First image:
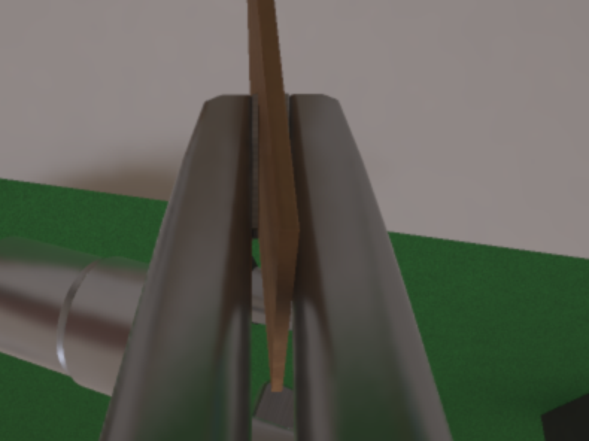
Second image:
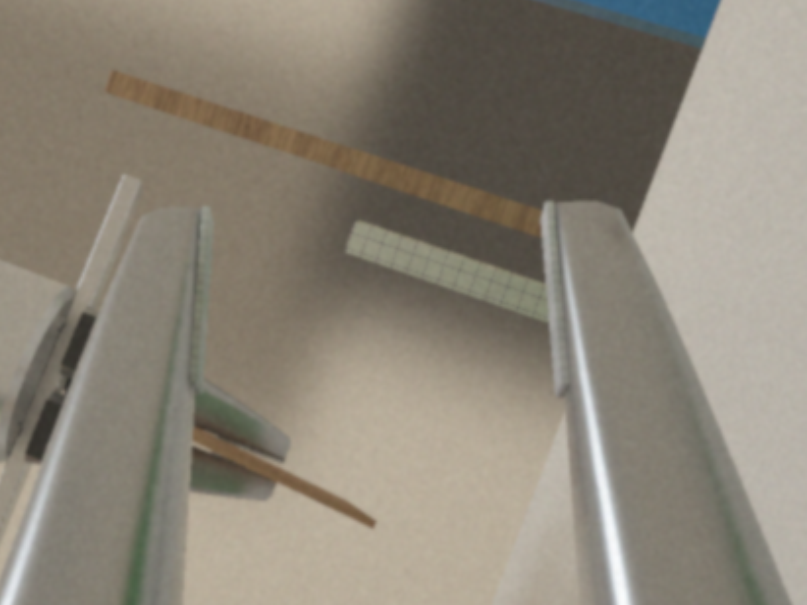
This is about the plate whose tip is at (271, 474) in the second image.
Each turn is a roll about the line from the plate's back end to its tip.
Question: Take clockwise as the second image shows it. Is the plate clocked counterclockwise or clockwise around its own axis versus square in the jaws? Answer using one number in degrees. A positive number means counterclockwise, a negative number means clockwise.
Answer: -5
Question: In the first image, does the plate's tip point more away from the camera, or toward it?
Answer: Away
